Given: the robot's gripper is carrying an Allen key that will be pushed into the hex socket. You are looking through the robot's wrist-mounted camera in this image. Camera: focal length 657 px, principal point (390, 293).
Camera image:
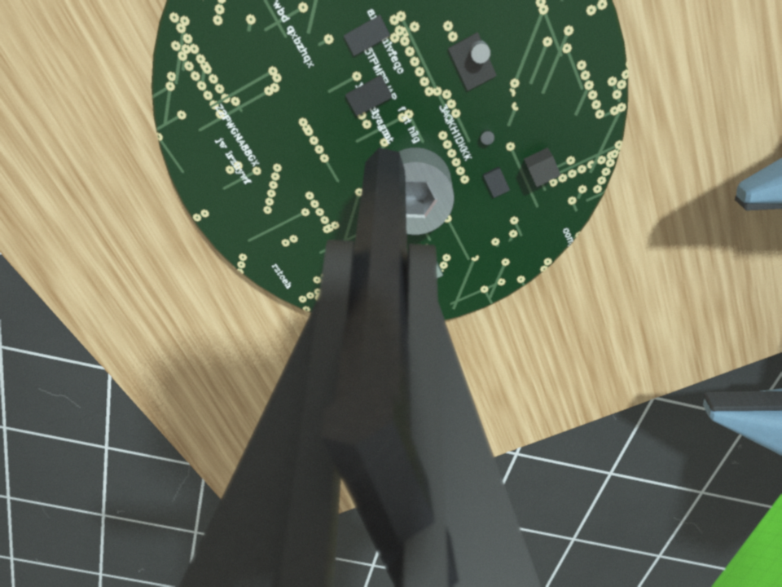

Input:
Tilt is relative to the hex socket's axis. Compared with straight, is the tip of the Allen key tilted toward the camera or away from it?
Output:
The tip is tilted 2° toward the camera.
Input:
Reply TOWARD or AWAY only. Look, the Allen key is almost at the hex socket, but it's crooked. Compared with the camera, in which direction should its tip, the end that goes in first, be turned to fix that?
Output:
AWAY
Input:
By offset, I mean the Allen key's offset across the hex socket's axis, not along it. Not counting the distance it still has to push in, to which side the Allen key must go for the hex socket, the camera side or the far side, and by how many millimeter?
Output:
To the far side, 12.7 mm.
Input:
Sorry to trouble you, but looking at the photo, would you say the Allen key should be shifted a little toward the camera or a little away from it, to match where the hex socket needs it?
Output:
away
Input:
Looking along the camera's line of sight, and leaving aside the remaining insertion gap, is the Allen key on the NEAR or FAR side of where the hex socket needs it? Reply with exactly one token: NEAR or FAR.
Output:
NEAR
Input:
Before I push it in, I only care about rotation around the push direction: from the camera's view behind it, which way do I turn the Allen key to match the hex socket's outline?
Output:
Counterclockwise
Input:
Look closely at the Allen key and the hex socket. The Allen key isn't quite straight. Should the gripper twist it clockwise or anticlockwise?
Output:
anticlockwise
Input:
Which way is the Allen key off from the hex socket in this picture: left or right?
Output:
left
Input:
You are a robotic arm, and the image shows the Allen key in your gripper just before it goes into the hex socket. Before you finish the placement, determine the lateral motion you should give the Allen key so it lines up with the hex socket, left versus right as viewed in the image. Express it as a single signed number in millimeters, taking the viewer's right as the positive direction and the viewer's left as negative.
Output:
+6.7 mm
